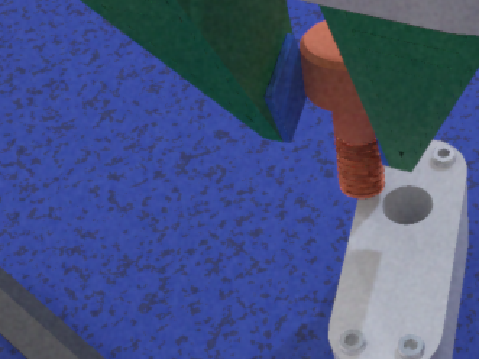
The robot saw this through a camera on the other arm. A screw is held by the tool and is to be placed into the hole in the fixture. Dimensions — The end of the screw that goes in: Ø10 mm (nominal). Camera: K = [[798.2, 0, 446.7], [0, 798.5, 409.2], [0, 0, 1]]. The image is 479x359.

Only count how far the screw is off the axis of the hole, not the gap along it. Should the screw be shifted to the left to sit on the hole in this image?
No
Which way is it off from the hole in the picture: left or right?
Left
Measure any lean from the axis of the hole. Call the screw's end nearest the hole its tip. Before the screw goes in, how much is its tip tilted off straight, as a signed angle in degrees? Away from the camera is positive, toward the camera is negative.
-10.3°
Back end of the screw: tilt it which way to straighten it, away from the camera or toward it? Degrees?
Toward the camera, 10.3°
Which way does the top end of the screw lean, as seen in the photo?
Right
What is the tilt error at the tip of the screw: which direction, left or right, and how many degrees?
Left, 4.8°
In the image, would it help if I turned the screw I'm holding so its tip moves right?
Yes
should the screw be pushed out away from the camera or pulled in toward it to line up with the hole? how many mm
pulled in toward the camera, 4.9 mm
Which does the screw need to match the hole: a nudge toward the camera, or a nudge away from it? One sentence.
It needs a nudge toward the camera.
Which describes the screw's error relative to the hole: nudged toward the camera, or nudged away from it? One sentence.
It's nudged away from the camera.
